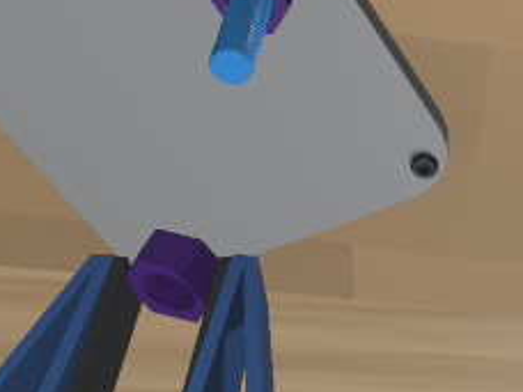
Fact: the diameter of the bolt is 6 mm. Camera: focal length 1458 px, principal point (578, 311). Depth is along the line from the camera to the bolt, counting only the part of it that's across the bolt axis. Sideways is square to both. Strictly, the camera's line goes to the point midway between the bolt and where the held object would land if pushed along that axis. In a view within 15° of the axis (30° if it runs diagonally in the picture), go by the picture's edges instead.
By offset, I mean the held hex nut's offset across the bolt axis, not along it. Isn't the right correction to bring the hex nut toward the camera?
Yes
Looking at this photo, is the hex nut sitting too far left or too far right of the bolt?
It's sitting too far right.
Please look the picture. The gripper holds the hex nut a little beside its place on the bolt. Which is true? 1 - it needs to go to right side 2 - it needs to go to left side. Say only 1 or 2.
2
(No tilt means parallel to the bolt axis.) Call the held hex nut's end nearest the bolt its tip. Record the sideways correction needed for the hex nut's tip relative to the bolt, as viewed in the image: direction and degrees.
Left, 10°
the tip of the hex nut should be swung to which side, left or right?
left
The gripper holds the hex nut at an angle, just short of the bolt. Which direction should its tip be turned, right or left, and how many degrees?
Left, 10 degrees
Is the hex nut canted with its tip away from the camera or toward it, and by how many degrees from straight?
Tip toward the camera, 12°
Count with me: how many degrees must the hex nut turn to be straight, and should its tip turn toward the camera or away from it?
12 degrees, away from the camera.
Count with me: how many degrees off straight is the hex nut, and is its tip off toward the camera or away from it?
12 degrees, toward the camera.
